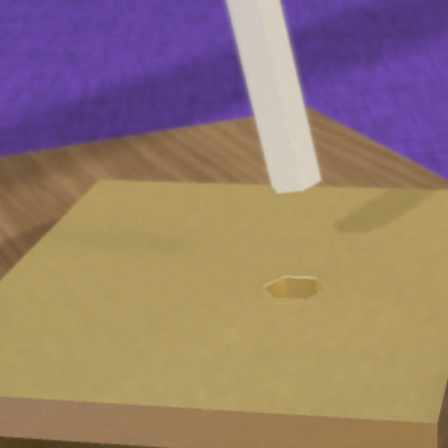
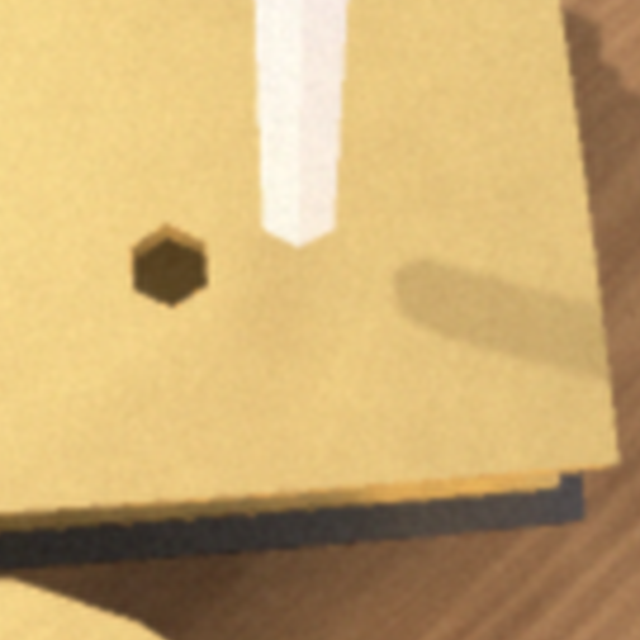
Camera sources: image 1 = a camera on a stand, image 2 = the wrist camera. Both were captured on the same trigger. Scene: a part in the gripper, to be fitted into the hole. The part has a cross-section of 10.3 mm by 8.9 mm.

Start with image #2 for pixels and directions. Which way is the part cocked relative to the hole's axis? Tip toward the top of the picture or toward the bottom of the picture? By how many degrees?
down, 10°
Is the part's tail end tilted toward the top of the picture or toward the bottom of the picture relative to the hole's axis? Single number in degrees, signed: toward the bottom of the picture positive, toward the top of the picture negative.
-10
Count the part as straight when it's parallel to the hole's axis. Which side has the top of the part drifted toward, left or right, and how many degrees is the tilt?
Left, 4°
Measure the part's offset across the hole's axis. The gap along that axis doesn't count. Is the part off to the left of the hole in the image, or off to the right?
It's off to the right.
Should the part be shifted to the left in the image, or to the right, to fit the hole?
It should be shifted to the left.
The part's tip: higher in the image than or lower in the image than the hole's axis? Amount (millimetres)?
higher, 3.9 mm
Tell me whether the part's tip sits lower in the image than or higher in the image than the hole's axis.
higher
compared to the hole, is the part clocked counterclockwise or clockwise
clockwise
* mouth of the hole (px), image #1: (295, 287)
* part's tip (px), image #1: (296, 184)
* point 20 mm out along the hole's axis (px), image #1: (291, 185)
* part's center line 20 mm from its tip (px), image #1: (273, 87)
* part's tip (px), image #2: (298, 211)
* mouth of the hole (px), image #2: (170, 265)
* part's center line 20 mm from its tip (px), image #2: (299, 137)
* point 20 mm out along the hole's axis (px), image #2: (168, 228)
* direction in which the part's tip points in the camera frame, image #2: [0.00, 0.33, 0.94]
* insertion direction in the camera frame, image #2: [-0.07, 0.16, 0.98]
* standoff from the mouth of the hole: 14.6 mm
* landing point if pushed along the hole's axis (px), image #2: (290, 239)
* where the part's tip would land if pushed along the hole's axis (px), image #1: (299, 254)
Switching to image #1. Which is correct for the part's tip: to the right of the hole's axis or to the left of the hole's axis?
right
